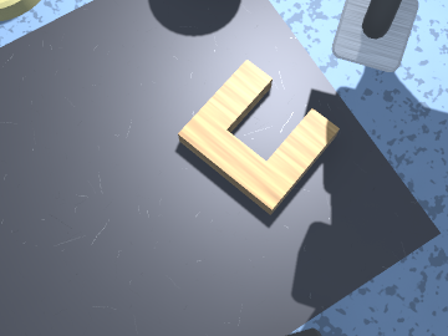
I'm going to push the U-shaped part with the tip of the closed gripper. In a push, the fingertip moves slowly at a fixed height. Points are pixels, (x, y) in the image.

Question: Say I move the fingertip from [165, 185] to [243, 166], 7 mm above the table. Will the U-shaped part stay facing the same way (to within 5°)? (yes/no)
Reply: no
